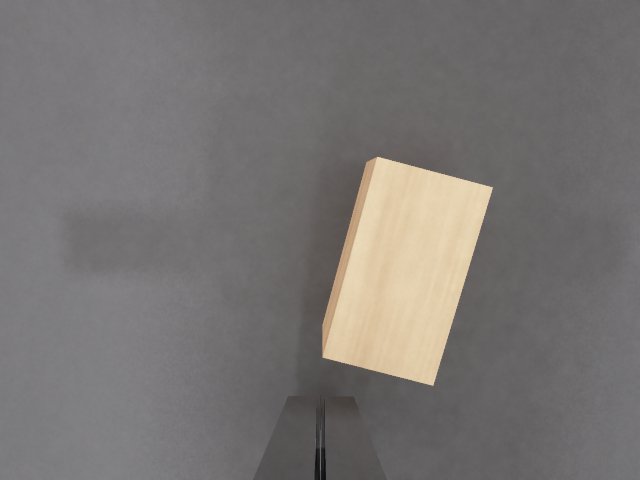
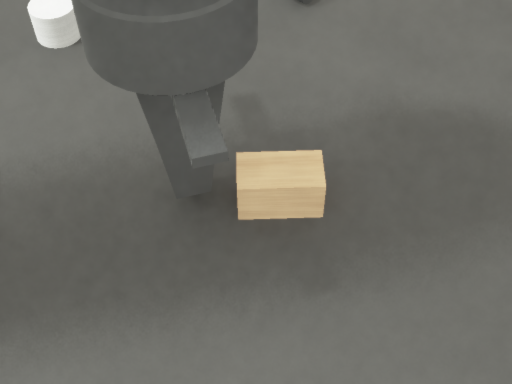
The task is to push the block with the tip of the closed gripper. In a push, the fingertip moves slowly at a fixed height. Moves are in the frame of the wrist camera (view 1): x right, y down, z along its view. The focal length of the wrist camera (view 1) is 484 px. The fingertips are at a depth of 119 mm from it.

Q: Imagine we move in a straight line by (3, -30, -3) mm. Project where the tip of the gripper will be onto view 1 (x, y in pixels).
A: (334, 308)

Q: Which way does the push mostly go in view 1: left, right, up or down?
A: up

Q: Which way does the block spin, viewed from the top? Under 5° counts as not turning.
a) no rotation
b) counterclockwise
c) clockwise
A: c

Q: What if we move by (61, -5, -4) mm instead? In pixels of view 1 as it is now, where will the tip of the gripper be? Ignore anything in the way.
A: (577, 416)

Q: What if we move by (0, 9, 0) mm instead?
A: (320, 463)
